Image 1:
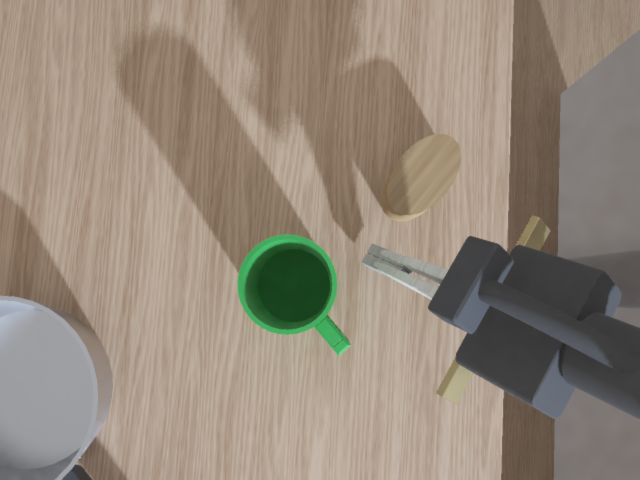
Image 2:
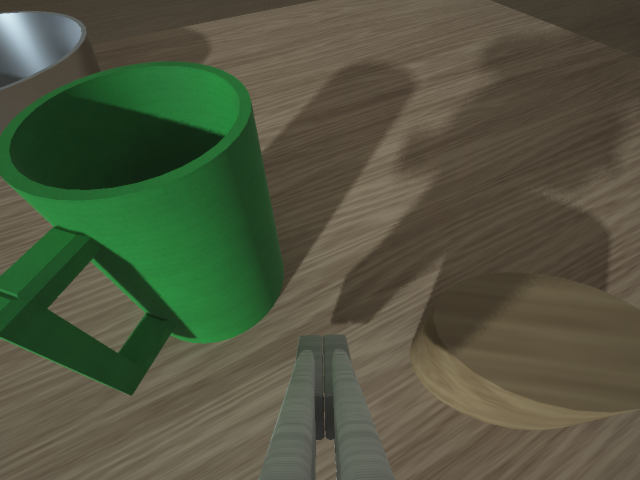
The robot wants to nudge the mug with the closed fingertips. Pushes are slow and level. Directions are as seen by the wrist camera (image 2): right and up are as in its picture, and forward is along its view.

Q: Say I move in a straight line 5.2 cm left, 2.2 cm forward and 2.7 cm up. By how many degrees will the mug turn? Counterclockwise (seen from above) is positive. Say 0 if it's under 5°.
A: 0

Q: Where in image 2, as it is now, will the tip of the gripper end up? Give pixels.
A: [212, 277]

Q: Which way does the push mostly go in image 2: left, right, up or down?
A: left

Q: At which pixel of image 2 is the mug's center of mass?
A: [183, 239]

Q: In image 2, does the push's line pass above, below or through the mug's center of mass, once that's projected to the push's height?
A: Through it

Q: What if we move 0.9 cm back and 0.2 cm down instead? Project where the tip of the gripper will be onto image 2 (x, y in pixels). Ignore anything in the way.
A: [323, 365]

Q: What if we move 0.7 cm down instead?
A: [322, 368]

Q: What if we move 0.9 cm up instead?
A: [322, 327]

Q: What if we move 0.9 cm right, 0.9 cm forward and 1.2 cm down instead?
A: [343, 371]

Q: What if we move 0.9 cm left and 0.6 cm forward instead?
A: [301, 345]
